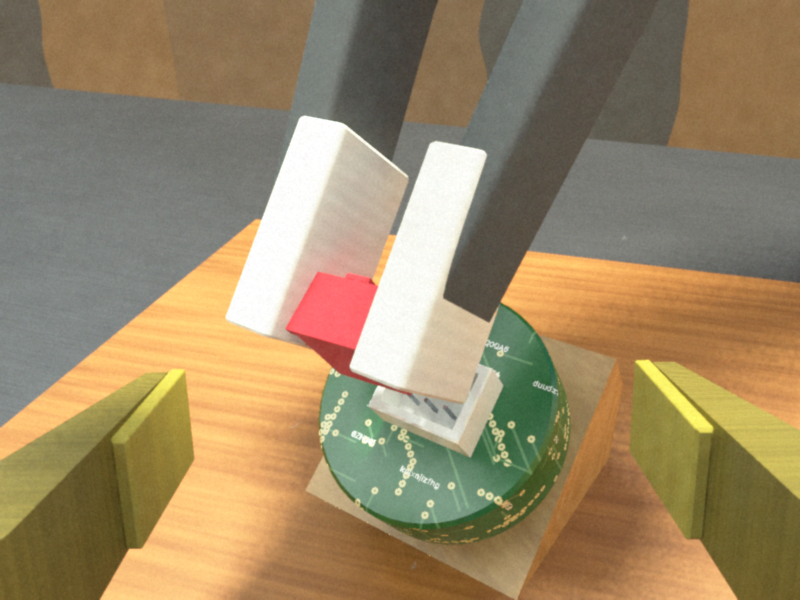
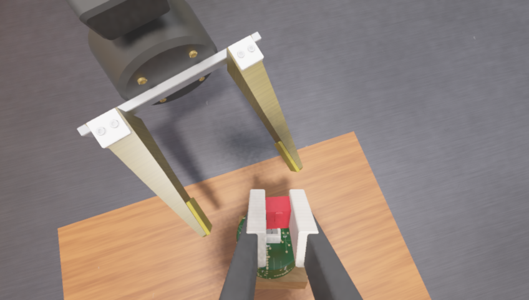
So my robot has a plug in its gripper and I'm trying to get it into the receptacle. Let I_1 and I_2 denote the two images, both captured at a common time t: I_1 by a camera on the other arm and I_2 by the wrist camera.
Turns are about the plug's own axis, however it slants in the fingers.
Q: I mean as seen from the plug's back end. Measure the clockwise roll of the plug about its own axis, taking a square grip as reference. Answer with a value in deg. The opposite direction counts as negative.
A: -4.0
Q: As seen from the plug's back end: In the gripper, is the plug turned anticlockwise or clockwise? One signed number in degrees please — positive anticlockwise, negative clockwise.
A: +4.0
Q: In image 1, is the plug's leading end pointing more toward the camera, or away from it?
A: Away
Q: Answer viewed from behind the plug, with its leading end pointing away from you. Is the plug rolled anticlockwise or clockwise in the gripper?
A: Anticlockwise
